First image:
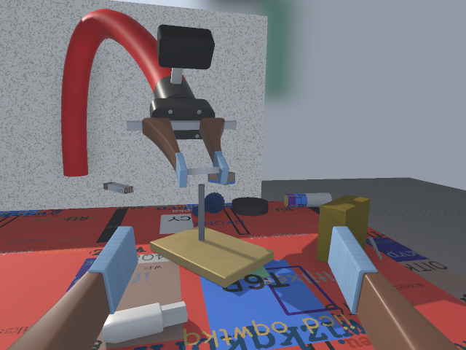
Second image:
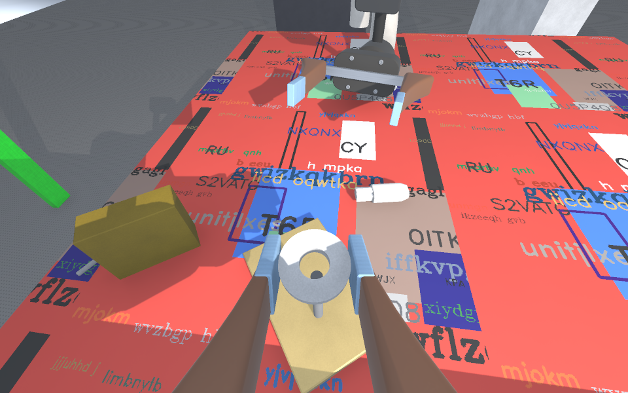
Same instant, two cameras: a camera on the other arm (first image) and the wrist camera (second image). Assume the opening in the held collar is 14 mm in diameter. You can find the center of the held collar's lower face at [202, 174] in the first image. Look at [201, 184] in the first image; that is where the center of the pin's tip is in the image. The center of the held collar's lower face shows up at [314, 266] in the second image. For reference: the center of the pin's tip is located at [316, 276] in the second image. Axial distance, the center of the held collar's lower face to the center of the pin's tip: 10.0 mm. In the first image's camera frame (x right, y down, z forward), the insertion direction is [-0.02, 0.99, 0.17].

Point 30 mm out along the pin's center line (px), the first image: [201, 153]
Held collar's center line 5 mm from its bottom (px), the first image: [202, 169]
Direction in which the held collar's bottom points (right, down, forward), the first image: [0.06, 1.00, 0.01]
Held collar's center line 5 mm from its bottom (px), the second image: [314, 263]
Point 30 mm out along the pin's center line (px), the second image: [315, 244]
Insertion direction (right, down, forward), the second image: [0.03, 0.67, 0.74]
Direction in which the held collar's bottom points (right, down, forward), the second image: [0.00, 0.53, 0.85]
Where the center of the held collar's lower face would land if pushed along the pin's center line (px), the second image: [315, 276]
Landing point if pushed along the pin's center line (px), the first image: [202, 184]
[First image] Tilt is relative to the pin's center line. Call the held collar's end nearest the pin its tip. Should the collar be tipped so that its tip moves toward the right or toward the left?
Its tip should move toward the left.
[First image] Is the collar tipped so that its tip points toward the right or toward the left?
Its tip points toward the right.
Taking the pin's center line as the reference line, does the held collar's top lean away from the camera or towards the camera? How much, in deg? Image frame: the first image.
10° away
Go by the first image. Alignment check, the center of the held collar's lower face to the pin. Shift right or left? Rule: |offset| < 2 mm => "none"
none
